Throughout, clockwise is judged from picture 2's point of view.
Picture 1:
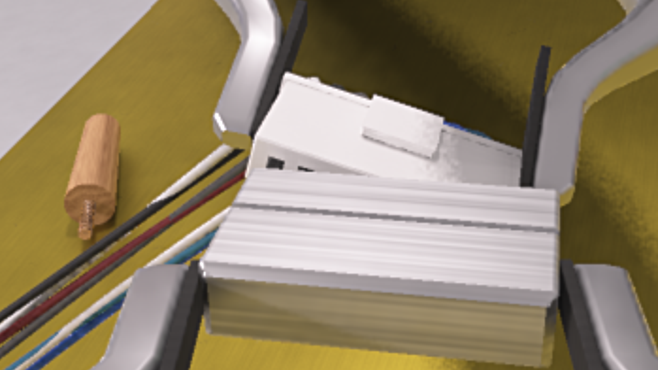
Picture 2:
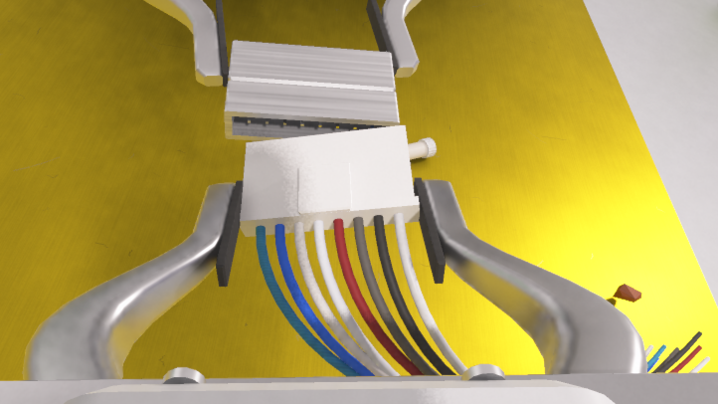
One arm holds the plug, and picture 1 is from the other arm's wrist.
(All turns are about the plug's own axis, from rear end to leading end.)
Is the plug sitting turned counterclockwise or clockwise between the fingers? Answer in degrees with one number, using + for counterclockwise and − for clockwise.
8

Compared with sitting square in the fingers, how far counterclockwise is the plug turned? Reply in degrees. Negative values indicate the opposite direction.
8
